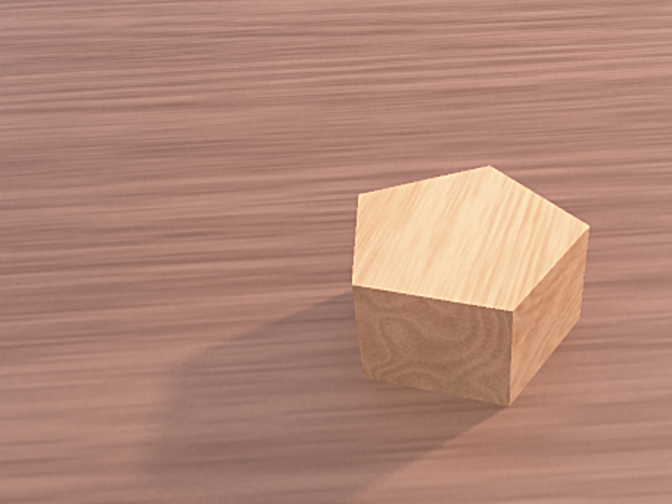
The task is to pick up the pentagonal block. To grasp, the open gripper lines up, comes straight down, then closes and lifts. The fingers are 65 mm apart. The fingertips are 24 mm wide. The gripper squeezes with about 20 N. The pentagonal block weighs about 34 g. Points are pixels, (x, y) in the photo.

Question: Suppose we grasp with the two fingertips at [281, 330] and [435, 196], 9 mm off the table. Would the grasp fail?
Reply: Yes
